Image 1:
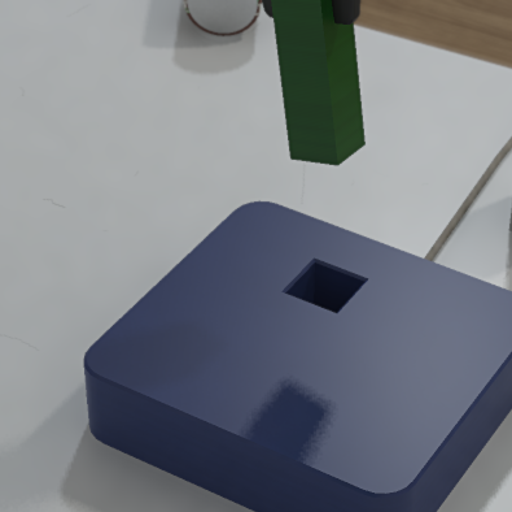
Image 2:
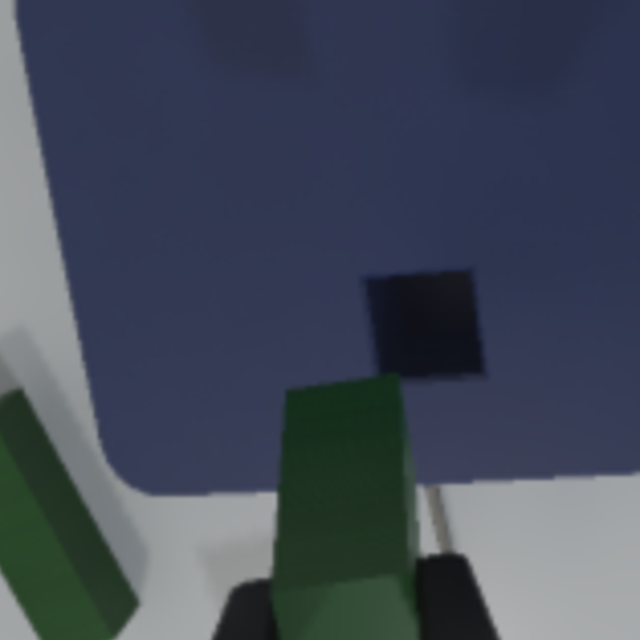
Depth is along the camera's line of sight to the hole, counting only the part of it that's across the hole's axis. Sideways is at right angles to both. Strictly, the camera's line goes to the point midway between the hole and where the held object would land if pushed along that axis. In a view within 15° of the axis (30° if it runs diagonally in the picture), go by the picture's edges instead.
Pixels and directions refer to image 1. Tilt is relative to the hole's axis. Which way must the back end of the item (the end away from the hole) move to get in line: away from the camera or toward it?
Toward it

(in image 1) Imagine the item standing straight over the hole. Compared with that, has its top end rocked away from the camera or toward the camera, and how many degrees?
Away from the camera, 12 degrees.

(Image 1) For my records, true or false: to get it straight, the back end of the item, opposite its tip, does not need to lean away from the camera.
True

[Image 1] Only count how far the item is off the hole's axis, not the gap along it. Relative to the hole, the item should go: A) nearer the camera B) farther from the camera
B

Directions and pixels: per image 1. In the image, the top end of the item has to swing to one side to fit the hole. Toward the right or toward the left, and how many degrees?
Toward the right, 8°

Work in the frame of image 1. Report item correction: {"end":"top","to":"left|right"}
{"end":"top","to":"right"}

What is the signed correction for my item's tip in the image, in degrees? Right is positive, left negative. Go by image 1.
-8°
